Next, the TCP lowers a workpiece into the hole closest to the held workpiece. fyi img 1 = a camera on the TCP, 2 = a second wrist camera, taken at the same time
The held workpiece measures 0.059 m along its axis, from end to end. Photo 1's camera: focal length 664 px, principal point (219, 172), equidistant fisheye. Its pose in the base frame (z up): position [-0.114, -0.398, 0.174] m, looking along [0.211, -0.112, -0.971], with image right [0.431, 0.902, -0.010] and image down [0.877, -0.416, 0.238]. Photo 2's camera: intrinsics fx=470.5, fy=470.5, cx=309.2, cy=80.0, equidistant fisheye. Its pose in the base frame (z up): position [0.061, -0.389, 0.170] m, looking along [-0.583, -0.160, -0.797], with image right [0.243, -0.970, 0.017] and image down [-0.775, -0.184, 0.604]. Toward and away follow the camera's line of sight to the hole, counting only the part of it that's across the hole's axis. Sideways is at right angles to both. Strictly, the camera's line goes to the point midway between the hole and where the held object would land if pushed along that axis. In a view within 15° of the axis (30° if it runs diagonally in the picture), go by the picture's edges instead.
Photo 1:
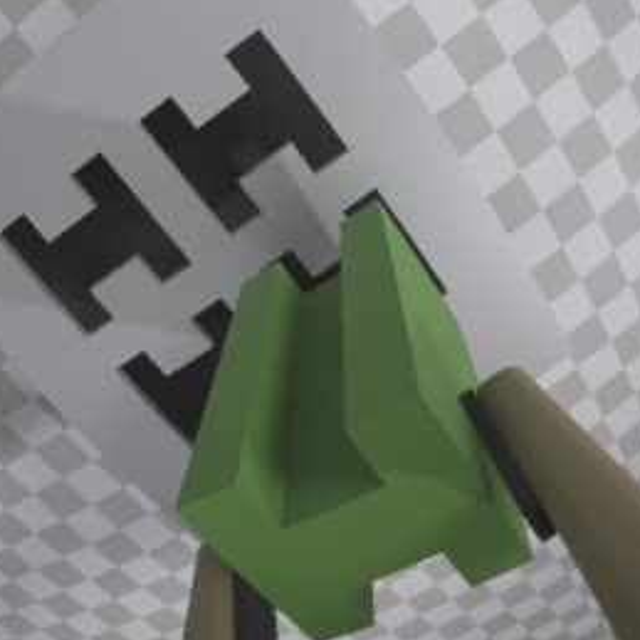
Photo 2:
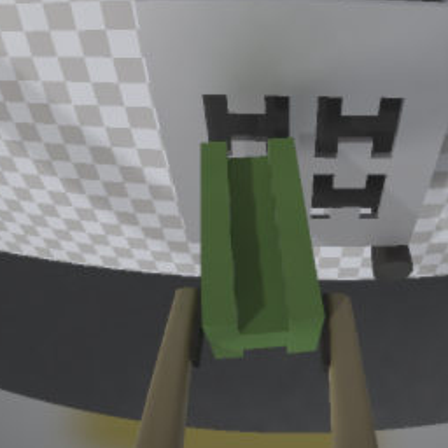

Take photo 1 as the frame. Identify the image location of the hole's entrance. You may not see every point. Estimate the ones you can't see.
(356, 283)

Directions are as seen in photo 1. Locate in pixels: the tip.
(352, 303)

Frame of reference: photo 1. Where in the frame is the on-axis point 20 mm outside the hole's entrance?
(375, 326)

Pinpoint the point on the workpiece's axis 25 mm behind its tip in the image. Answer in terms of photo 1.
(356, 376)

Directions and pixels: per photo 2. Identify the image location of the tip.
(248, 169)

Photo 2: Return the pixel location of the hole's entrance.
(247, 127)

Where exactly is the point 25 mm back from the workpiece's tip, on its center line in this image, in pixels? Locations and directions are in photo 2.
(254, 233)

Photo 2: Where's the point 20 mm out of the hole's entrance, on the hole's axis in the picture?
(242, 169)

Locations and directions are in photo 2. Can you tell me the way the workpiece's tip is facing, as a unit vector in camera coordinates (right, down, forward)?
[-0.15, -0.65, 0.75]

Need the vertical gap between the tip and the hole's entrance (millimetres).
16 mm

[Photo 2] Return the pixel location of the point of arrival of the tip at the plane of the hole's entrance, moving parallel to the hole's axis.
(252, 136)

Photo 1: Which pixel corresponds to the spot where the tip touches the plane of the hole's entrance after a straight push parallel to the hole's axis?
(339, 271)

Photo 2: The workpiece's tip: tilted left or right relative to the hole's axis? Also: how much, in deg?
Left, 8°

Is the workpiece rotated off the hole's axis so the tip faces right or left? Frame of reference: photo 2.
Left

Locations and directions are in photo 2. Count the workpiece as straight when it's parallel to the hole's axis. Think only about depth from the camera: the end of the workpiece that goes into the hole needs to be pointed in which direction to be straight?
Away from the camera

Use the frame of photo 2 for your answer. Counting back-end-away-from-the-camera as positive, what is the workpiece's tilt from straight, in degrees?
3 degrees

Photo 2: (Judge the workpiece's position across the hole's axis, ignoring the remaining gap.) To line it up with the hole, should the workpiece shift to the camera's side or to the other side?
the camera's side

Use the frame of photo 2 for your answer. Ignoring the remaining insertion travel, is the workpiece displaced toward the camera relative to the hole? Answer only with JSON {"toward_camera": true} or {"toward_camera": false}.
{"toward_camera": false}

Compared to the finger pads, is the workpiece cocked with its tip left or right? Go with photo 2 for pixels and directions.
Left

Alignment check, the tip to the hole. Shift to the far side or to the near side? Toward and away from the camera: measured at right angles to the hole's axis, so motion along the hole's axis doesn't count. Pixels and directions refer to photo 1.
Far side

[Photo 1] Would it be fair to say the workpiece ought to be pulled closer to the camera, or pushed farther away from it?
pushed
